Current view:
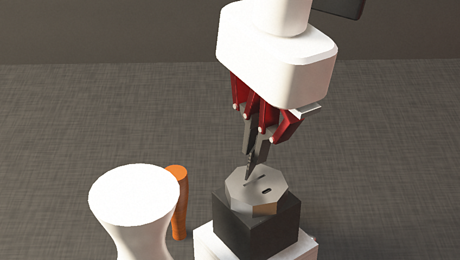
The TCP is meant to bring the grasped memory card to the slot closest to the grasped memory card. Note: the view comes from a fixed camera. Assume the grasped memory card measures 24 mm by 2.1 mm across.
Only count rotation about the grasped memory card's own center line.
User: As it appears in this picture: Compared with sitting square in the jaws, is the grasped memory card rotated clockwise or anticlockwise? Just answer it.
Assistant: Anticlockwise

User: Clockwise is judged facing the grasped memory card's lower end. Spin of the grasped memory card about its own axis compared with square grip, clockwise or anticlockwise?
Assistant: Clockwise

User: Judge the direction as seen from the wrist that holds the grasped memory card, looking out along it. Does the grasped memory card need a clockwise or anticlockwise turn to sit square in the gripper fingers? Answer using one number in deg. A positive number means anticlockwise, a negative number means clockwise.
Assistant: -32

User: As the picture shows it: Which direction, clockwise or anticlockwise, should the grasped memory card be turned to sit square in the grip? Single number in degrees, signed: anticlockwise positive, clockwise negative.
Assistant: -32
